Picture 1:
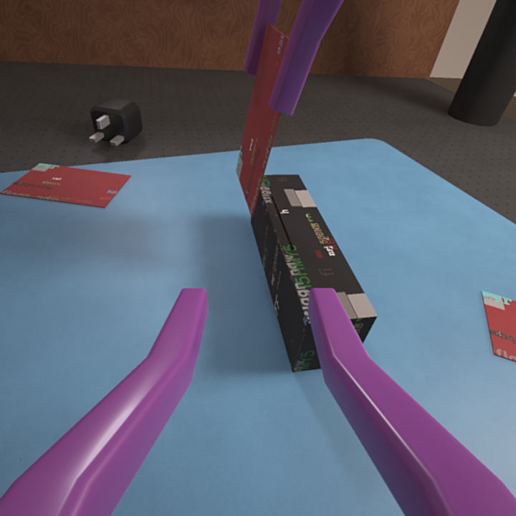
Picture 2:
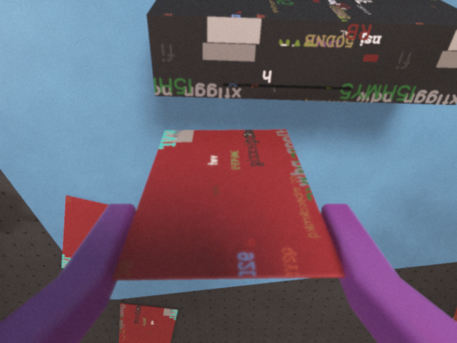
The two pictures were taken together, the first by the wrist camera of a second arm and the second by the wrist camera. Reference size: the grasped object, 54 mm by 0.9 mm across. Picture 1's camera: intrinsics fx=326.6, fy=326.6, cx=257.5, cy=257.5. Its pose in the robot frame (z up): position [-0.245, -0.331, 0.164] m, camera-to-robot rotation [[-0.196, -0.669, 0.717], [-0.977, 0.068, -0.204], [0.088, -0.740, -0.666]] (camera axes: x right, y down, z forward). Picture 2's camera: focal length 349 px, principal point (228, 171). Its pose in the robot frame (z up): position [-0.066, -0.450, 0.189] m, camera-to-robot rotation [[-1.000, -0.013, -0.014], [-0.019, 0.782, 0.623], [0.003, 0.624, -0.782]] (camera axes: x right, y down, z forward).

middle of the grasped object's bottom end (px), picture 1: (243, 191)
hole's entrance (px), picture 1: (281, 220)
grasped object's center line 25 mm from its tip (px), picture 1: (252, 154)
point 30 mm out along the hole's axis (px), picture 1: (288, 174)
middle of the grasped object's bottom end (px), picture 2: (225, 130)
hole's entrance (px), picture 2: (287, 86)
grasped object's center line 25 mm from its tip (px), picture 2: (226, 156)
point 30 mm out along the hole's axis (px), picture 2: (298, 123)
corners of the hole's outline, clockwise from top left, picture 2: (225, 83), (349, 87), (348, 89), (225, 86)
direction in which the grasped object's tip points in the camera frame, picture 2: [-0.02, -0.50, 0.87]
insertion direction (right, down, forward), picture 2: [0.00, -0.62, 0.78]
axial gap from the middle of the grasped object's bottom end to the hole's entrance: 5 mm
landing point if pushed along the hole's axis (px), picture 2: (225, 124)
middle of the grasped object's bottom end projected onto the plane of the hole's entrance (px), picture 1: (242, 198)
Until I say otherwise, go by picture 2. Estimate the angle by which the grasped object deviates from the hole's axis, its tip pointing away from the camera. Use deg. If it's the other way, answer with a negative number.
8
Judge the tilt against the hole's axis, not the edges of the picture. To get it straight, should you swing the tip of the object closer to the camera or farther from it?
closer
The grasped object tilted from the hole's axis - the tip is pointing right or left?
left
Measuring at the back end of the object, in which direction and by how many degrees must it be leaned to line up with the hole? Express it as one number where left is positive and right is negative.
+2°
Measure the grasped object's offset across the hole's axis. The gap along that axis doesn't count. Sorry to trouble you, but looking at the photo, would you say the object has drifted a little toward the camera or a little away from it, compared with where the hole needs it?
away
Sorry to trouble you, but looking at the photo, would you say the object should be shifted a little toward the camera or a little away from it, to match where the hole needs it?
toward
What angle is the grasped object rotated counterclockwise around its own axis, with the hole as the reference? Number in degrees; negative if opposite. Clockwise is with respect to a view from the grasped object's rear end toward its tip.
2
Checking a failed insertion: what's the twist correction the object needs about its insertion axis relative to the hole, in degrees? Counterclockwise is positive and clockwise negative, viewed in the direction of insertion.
-2°
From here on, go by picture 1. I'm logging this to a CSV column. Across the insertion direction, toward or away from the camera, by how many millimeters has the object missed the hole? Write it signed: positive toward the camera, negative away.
-20
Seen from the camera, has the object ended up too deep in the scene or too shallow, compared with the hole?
Too deep
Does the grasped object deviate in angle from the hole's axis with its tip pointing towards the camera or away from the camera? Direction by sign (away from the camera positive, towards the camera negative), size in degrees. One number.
-2
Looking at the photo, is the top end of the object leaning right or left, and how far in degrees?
Right, 9°
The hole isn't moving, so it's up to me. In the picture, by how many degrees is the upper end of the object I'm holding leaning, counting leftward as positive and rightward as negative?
-9°
